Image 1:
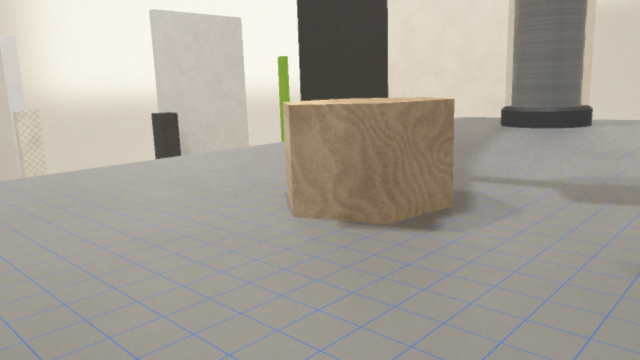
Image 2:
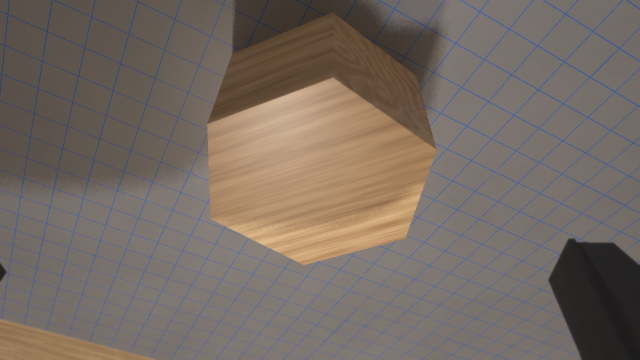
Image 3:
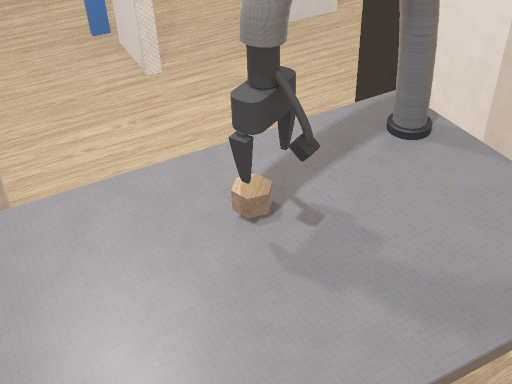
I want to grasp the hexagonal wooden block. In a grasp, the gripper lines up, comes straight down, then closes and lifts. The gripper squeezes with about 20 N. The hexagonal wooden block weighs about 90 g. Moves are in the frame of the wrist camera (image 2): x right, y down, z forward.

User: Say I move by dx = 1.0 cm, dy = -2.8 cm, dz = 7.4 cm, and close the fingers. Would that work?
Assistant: Yes

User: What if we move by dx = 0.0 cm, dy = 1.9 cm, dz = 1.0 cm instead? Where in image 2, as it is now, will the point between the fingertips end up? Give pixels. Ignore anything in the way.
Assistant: (276, 341)

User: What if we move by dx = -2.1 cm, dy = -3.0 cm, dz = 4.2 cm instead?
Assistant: (210, 123)

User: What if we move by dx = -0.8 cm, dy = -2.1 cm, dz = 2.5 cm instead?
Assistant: (250, 149)

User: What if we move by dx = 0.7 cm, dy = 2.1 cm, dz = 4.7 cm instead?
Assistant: (313, 302)
